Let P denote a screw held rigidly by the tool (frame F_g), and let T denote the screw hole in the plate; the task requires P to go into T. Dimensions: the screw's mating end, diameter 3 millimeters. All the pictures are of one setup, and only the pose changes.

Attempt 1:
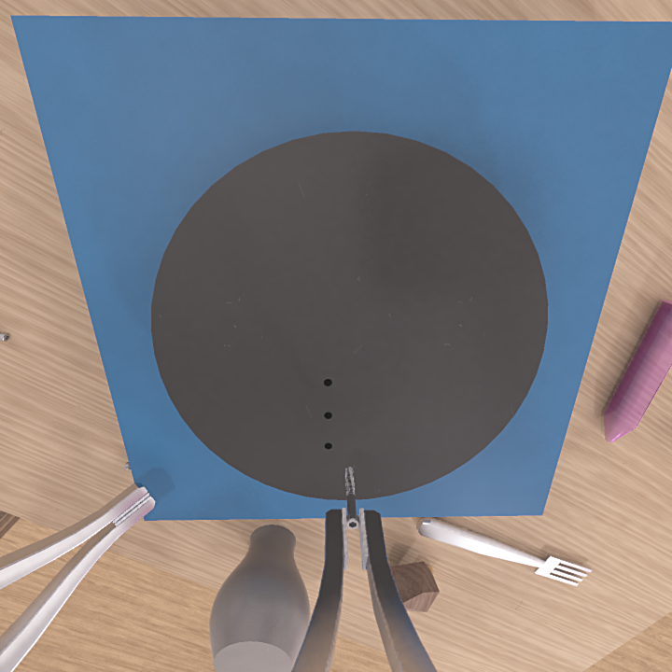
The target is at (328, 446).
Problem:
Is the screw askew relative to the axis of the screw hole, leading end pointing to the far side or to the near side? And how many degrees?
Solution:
0°

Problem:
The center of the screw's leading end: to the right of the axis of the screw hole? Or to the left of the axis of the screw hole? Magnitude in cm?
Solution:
Right, 0.78 cm

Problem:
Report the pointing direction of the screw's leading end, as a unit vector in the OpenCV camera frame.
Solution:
[-0.02, -0.38, 0.92]

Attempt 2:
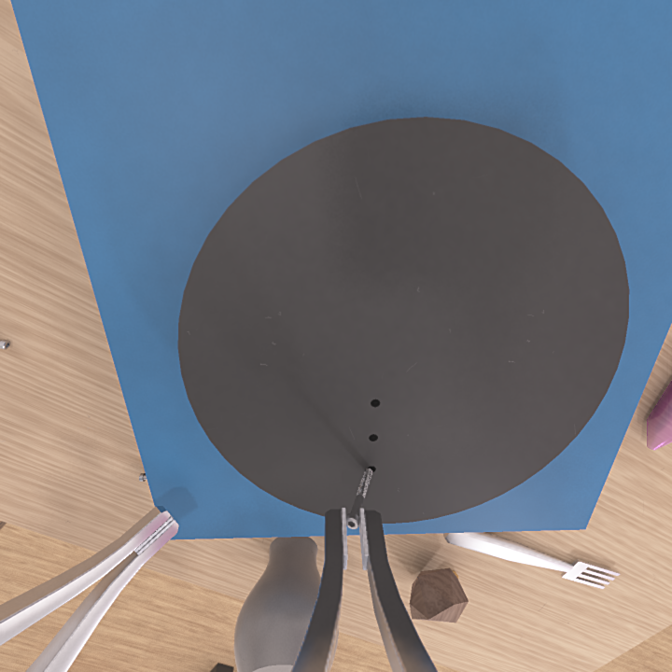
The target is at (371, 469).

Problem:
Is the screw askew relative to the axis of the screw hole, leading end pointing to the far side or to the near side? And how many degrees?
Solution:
Far side, 5°

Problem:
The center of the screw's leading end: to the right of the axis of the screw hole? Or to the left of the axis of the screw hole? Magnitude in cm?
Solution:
Left, 0.12 cm

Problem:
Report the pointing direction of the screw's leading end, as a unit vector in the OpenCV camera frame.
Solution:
[0.30, -0.36, 0.88]

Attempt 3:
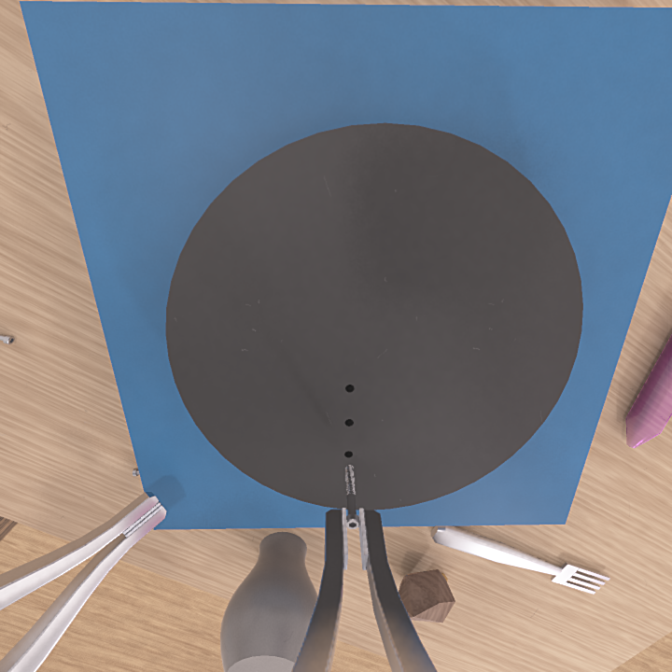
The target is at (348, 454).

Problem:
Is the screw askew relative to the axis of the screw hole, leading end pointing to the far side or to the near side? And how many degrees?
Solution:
Near side, 3°

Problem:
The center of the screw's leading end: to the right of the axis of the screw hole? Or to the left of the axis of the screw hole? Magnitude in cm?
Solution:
Left, 0.01 cm

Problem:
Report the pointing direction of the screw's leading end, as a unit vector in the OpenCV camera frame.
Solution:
[-0.01, -0.42, 0.91]

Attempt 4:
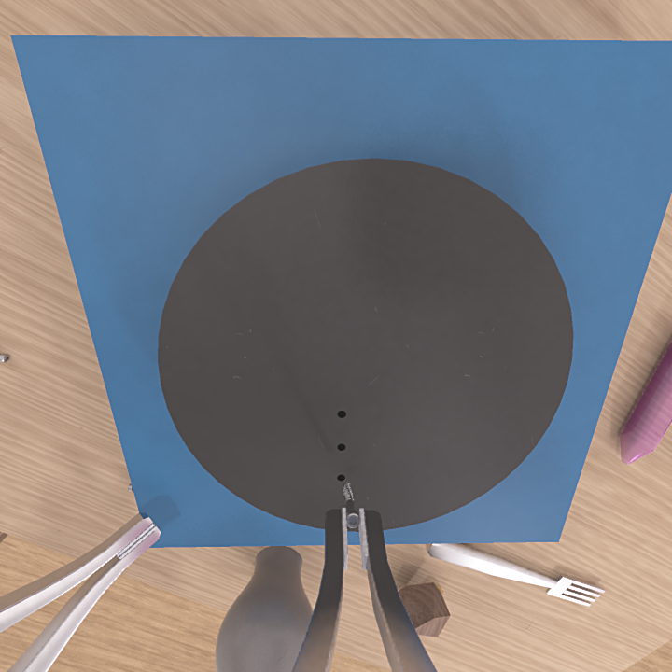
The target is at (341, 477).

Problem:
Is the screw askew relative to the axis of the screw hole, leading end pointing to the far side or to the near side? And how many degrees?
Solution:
Far side, 19°

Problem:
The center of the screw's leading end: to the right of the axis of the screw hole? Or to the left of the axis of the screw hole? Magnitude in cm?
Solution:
Right, 0.20 cm

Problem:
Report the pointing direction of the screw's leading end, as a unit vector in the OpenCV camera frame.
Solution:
[-0.05, -0.04, 1.00]

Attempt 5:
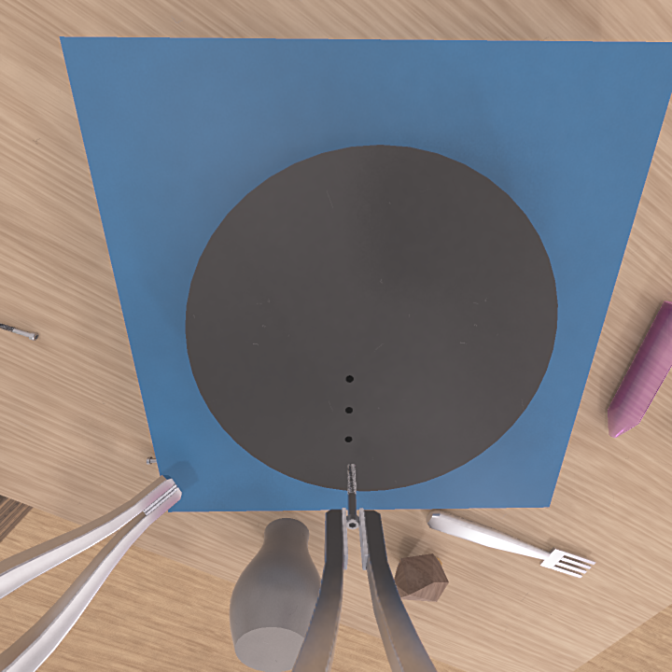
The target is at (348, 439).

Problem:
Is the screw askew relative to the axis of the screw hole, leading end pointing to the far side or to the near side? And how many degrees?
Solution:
Near side, 4°

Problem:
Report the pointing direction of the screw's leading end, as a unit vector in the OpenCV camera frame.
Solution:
[0.02, -0.45, 0.89]

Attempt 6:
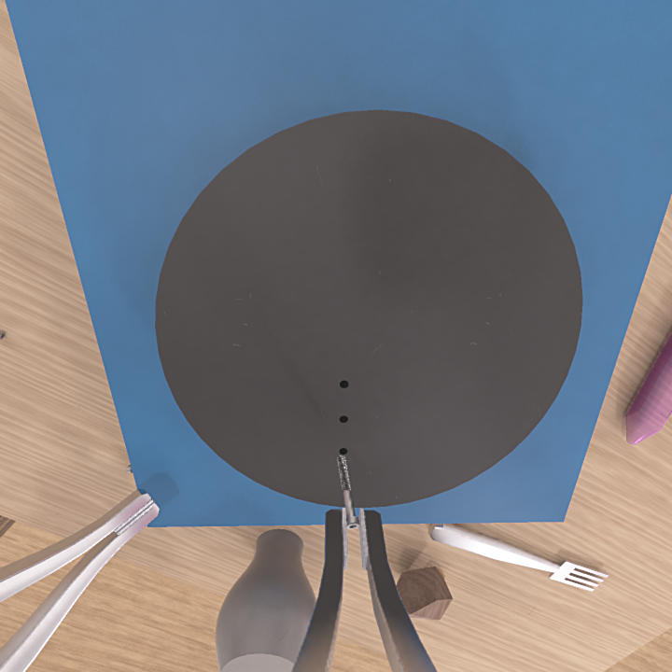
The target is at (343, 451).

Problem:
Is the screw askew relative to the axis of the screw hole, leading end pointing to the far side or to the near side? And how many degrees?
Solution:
Near side, 19°

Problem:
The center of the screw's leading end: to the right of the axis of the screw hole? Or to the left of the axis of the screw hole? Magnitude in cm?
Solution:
Left, 0.10 cm

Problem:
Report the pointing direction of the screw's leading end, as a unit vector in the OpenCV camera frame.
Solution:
[-0.15, -0.65, 0.74]

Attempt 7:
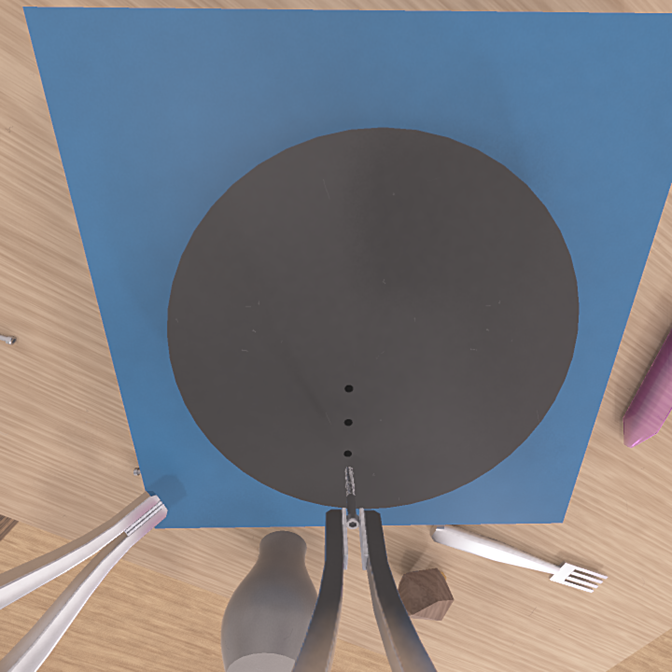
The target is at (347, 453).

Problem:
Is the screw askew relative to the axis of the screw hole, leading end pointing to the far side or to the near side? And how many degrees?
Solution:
0°

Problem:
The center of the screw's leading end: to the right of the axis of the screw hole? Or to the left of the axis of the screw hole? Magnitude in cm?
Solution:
0.00 cm

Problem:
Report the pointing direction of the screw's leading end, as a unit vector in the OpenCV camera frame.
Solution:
[-0.02, -0.37, 0.93]
